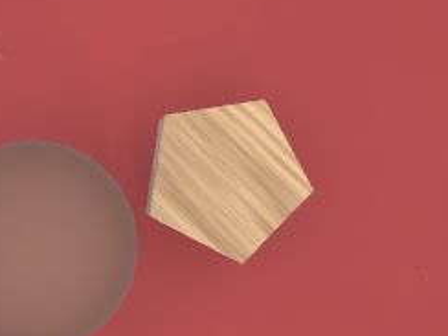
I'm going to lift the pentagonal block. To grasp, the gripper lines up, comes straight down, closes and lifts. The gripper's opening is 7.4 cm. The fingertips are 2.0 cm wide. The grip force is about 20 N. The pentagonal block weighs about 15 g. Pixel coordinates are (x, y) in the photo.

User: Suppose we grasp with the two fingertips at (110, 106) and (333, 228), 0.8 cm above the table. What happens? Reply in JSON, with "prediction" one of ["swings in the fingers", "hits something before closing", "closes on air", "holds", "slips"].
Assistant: {"prediction": "holds"}
